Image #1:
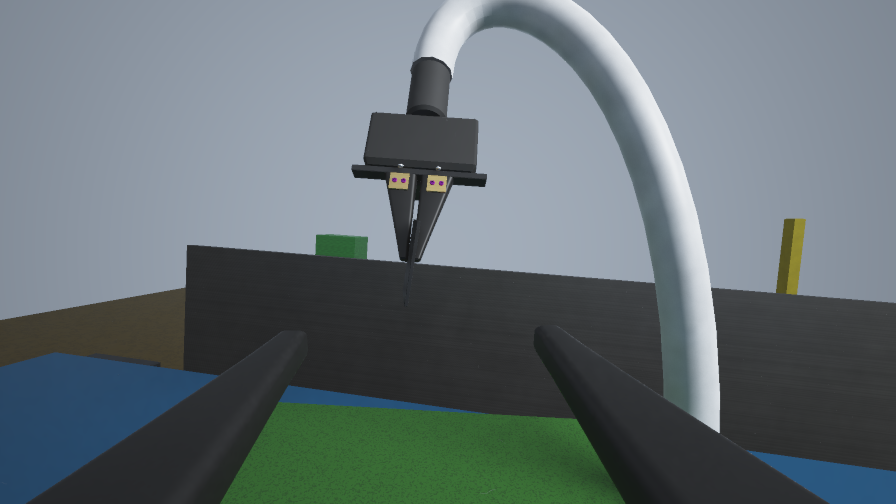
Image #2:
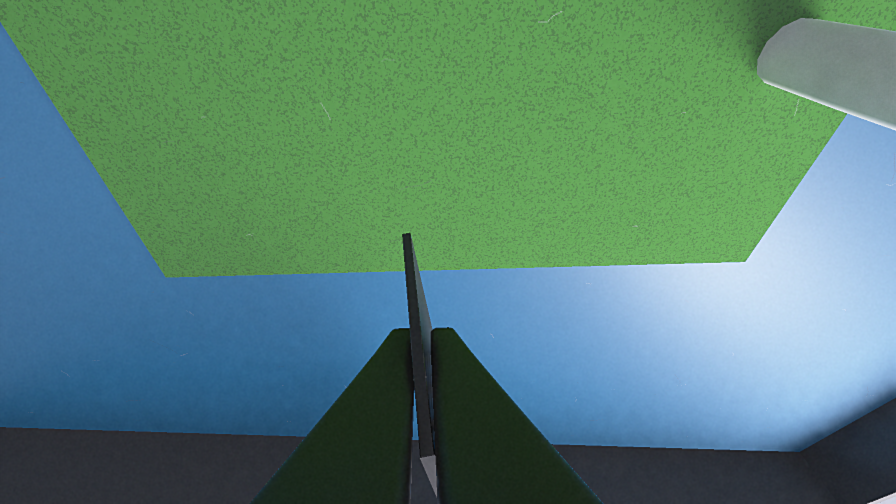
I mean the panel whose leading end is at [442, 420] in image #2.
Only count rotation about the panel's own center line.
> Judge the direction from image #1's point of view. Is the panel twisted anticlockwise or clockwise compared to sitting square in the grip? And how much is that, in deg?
5° clockwise
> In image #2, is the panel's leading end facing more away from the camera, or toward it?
Away
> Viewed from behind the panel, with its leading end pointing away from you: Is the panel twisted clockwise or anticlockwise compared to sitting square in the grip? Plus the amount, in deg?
5° anticlockwise
